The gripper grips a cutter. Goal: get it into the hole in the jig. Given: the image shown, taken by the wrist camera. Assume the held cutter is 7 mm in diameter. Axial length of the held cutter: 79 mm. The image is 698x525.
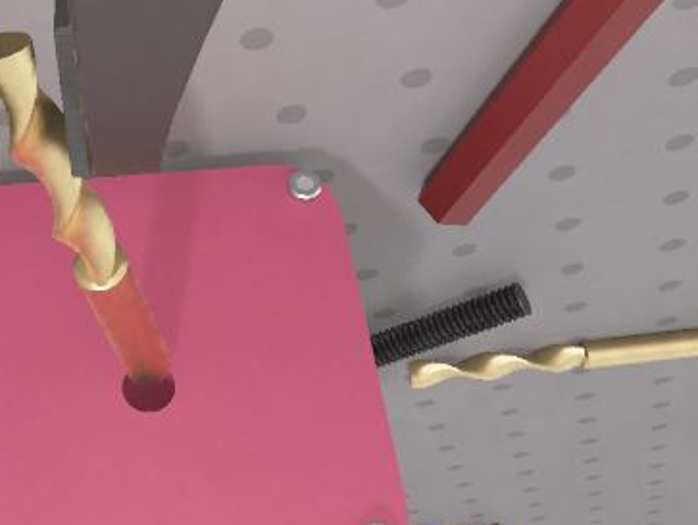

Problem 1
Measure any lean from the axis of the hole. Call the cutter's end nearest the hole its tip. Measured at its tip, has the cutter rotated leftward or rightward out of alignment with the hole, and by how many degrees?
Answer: Rightward, 9.5°
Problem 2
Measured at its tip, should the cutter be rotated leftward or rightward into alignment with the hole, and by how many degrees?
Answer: Leftward, 9.5°
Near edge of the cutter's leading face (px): (149, 383)
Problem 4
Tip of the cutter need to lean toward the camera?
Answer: Yes
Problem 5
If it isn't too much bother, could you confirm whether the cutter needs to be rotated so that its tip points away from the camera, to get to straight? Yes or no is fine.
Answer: No
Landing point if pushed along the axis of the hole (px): (149, 367)
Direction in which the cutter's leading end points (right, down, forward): [0.18, 0.53, 0.83]
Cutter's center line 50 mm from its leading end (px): (71, 206)
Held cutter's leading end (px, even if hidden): (149, 365)
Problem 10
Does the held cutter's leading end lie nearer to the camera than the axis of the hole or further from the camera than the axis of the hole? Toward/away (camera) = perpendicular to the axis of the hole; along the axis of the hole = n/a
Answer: Further
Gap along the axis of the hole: 1 mm
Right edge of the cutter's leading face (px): (167, 363)
